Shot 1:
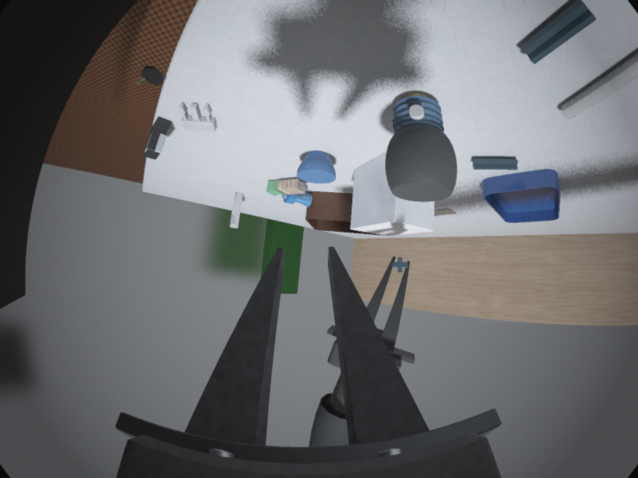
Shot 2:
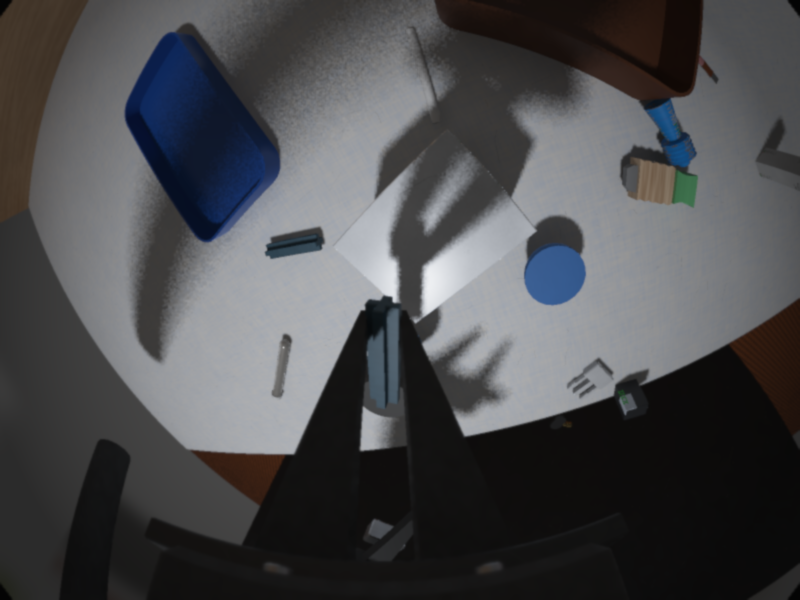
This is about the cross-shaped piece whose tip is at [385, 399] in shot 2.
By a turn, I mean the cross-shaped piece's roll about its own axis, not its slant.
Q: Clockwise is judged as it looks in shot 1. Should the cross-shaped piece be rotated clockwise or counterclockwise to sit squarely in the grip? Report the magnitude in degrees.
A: 17° clockwise
